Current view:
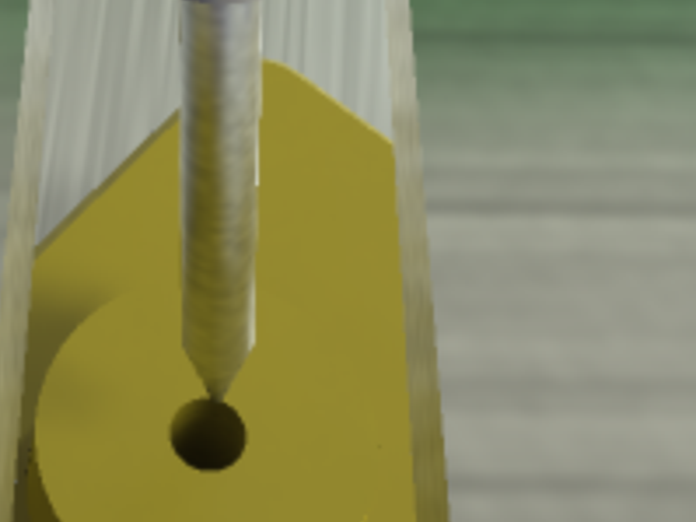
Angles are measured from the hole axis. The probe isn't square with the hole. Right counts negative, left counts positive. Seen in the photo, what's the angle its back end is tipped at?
8°
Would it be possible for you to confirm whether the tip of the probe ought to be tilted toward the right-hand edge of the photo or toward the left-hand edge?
It ought to be tilted toward the left-hand edge.
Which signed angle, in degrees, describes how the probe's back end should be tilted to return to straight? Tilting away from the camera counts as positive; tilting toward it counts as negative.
-2°
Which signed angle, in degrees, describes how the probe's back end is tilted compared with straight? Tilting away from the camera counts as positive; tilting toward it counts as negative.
+2°
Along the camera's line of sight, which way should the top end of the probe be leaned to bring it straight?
Toward the camera
